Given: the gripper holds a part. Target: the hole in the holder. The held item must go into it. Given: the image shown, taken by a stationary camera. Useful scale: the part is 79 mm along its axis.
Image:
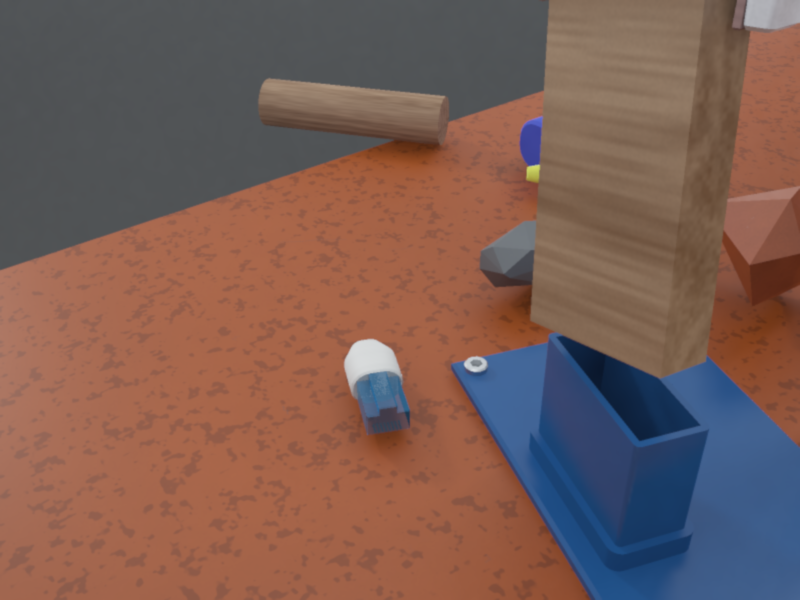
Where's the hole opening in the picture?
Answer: (623, 378)
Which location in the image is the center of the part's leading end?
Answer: (613, 340)
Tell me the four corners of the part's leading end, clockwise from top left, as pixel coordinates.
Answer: (530, 320), (574, 308), (705, 361), (660, 378)
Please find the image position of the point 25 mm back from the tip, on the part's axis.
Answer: (624, 227)
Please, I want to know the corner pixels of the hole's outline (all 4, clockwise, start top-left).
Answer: (555, 336), (610, 325), (701, 425), (639, 441)
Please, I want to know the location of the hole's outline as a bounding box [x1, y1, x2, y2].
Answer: [555, 325, 701, 441]
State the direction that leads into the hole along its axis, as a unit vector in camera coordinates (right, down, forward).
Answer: [0.01, 0.82, 0.57]
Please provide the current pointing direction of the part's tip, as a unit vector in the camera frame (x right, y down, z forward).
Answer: [0.00, 0.94, 0.35]
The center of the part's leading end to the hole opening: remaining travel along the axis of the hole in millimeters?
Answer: 10.7 mm
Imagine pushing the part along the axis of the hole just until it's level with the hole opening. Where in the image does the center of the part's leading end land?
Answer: (607, 378)
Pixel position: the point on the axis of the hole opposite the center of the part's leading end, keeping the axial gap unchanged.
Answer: (630, 339)
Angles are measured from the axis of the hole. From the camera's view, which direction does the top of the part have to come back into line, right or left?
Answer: Right
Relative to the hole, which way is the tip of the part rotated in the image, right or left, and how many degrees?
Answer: Right, 3 degrees
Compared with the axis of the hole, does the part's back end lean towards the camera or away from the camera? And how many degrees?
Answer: 14° away
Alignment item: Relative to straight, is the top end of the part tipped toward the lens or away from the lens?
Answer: The top end is tipped 14° away from the lens.
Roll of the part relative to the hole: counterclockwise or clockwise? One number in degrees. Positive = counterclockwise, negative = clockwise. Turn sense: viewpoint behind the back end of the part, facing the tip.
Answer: 17
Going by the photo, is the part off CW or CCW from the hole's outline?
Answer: It's off 17° CCW.
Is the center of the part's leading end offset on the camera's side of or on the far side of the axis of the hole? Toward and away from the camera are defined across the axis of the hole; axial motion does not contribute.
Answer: camera's side
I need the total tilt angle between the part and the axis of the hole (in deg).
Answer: 14
